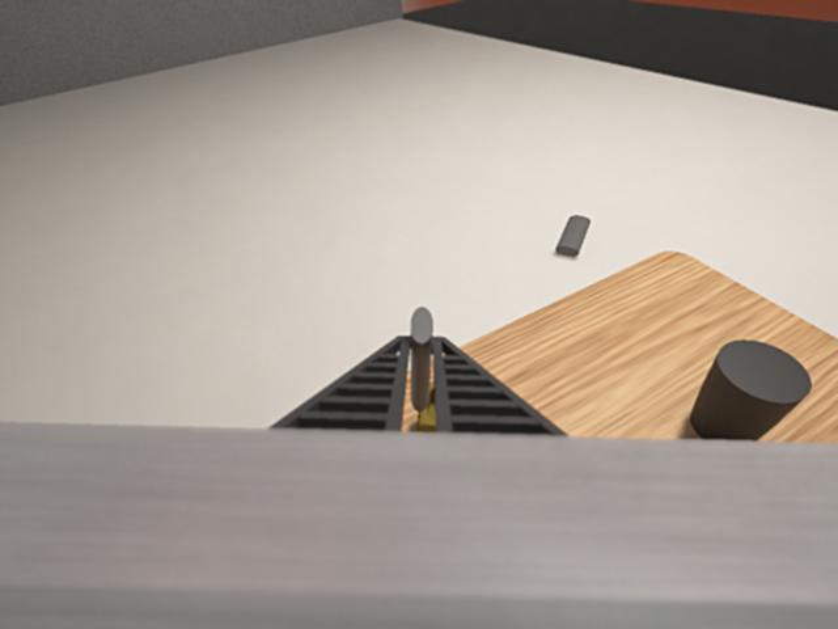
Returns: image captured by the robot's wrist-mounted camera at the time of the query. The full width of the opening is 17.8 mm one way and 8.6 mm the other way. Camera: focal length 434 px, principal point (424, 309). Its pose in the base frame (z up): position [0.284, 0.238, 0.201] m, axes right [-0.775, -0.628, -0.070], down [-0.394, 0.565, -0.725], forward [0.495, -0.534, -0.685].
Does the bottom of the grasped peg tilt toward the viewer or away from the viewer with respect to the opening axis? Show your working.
Bottom at (419, 394)
30 mm back along its center line: (421, 351)
If it were straight, that would be at (413, 348)
The difference has a component of 3.4 px toward the viewer
At about 1.96 px/mm, that's 3.4 / 1.96 = 1.7 mm
Its back end leans asin(1.7 / 30) = 3° that way, so its bottom points away from the viewer
Answer: away
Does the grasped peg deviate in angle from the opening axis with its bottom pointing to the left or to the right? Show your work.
Bottom at (419, 394)
30 mm back along its center line: (421, 351)
If it were straight, that would be at (413, 348)
The difference has a component of 6.8 px to the right
At about 2.6 px/mm, that's 6.8 / 2.6 = 2.6 mm
Its back end leans asin(2.6 / 30) = 5° that way, so its bottom points to the left
Answer: left
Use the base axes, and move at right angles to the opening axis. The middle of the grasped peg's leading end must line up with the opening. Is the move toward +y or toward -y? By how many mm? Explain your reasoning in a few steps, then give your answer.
Move to the right ≈ 6.7 mm, along [-0.72, -0.69, 0.00]
Move away from the viewer ≈ 2.3 mm, along [0.69, -0.72, 0.00]
y: 6.7 × -0.69 + 2.3 × -0.72 = -6.3 mm
Answer: -y, 6.3 mm
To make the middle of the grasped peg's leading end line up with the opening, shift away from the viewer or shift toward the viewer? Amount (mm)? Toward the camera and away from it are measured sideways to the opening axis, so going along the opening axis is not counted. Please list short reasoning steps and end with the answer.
Bottom at (419, 394), opening at (435, 402)
Gap along the axis ≈ 10.8 mm
Pushed straight in, it lands at (421, 408)
Its miss has a component of 4.2 px toward the viewer
Scale that way ≈ 1.87 px/mm
Offset = 4.2 / 1.87 = 2.2 mm
Answer: away, 2.2 mm
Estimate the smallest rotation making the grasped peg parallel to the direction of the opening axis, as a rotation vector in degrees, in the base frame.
[-1, 6, 0]
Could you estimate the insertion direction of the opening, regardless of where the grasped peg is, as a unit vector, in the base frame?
[0.00, 0.00, -1.00]
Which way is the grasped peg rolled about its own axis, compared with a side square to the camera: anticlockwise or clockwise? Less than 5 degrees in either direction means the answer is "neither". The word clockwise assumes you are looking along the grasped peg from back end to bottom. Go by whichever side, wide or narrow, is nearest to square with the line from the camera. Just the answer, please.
neither
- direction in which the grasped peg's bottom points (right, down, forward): [-0.02, 0.69, 0.72]
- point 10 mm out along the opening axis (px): (434, 389)
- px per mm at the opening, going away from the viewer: 1.9
